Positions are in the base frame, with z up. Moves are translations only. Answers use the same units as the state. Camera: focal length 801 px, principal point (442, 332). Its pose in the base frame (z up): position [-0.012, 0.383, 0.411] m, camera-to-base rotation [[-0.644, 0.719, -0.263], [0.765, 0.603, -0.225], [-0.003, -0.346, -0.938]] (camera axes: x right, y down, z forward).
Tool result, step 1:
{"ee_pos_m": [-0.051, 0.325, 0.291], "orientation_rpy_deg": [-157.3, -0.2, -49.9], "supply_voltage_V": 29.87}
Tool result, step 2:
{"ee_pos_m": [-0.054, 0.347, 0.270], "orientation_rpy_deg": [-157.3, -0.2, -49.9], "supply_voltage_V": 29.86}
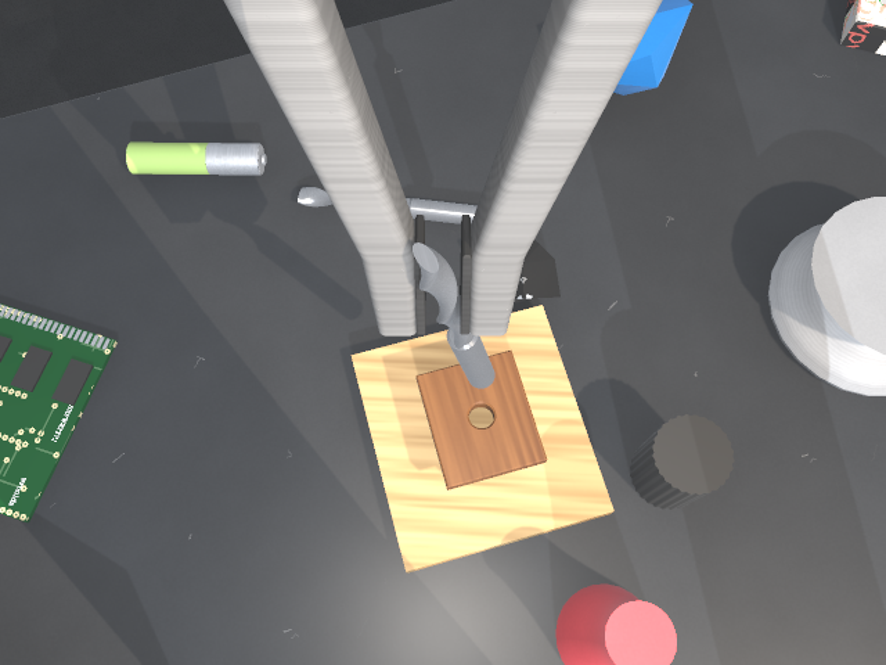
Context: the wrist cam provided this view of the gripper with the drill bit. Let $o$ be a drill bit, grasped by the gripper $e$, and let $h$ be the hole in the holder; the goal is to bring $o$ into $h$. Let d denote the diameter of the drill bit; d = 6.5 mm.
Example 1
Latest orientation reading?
[-157.3, -0.2, -49.9]
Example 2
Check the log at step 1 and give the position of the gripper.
[-0.051, 0.325, 0.291]
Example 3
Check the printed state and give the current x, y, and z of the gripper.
[-0.054, 0.347, 0.270]
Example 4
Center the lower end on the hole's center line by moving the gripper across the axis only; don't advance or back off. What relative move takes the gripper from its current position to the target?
[0.000, 0.002, 0.000]
